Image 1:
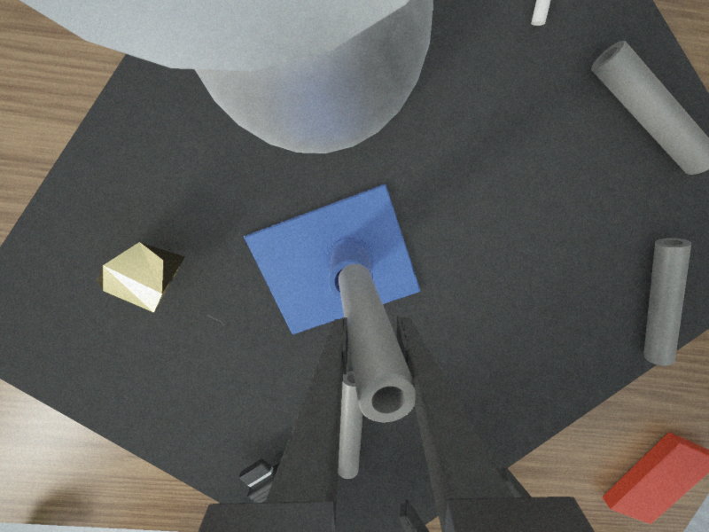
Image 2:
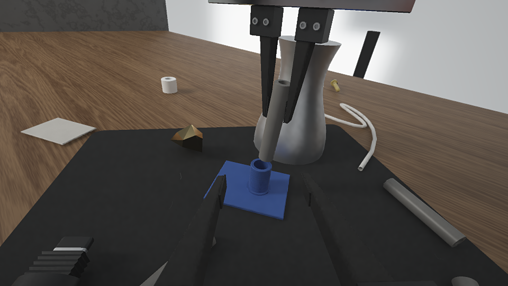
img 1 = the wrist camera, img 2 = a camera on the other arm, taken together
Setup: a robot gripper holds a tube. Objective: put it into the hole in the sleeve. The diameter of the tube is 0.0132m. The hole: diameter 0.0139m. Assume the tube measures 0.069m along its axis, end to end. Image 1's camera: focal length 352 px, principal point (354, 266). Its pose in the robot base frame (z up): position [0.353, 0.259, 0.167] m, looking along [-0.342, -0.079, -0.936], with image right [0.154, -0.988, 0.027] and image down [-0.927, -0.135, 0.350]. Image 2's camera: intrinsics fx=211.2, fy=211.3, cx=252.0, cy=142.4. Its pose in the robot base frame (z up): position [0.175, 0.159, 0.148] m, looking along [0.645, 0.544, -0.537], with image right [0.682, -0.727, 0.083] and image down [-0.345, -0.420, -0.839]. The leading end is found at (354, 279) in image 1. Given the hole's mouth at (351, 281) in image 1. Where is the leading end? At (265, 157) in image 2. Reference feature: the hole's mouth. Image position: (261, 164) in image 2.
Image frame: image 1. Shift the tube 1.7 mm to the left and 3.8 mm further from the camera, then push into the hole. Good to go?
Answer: Not yet. Swing the tube's tail end 4° to the left, pivoting on its leading end. Then make that move, and push it straight in.
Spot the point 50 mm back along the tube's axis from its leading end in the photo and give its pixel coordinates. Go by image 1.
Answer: (374, 351)
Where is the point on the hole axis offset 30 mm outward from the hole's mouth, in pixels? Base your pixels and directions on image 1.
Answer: (352, 316)
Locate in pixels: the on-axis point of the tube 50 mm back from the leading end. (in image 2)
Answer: (277, 106)
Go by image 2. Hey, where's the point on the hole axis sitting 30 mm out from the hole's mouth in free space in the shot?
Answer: (265, 135)
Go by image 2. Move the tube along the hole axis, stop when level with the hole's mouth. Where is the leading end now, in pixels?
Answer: (265, 163)
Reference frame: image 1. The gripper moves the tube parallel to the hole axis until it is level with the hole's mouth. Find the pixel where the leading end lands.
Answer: (354, 273)
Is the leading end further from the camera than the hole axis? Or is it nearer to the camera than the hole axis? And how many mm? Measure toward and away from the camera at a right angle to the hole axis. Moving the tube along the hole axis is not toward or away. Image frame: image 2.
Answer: Further, 2.8 mm
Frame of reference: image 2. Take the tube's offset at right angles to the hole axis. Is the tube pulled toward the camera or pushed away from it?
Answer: pushed
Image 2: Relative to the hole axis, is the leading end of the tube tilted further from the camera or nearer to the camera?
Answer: Further
